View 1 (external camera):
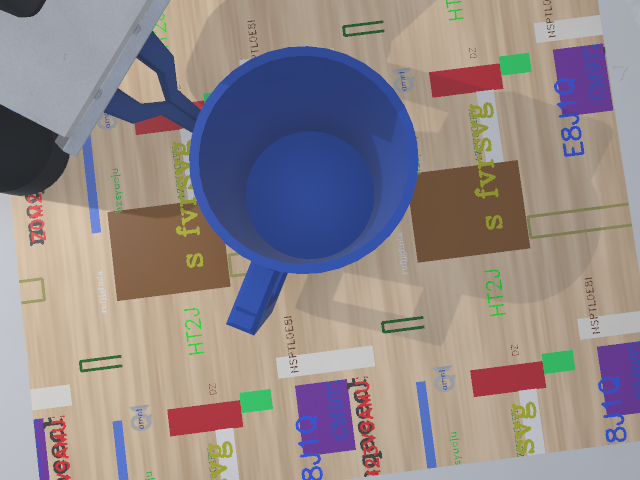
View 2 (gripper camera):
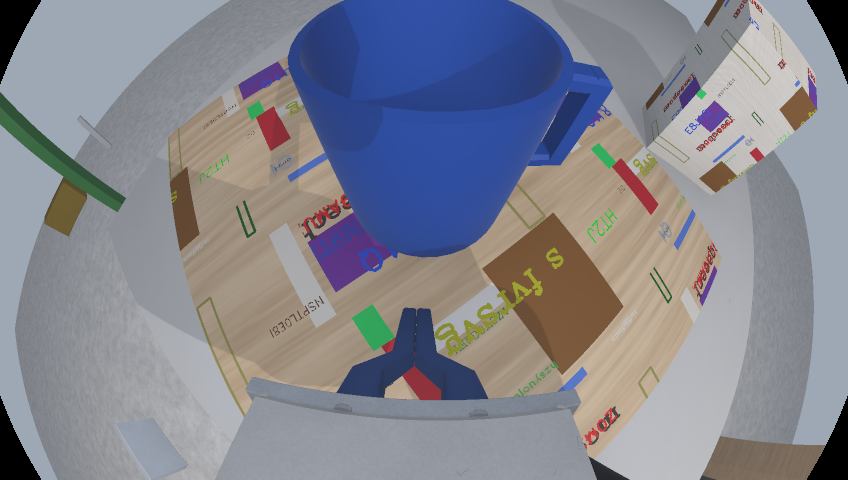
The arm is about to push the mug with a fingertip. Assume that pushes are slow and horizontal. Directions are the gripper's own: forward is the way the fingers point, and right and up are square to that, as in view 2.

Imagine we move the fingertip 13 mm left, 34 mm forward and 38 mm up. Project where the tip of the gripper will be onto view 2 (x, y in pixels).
(393, 205)

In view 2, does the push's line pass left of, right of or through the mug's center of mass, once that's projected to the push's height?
Left of it

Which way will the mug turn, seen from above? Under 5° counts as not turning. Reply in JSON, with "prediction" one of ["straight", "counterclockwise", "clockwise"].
{"prediction": "clockwise"}
